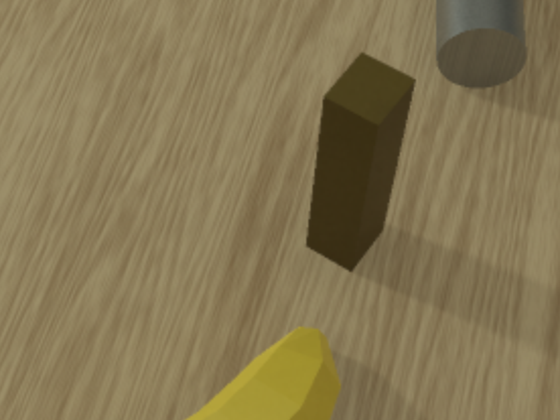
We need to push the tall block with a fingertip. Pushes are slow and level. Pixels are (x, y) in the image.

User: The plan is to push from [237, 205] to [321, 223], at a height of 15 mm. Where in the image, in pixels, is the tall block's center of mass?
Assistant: [356, 169]

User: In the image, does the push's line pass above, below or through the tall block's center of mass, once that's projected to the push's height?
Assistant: Below it

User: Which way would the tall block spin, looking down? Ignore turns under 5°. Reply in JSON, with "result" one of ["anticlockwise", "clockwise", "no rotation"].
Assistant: {"result": "anticlockwise"}
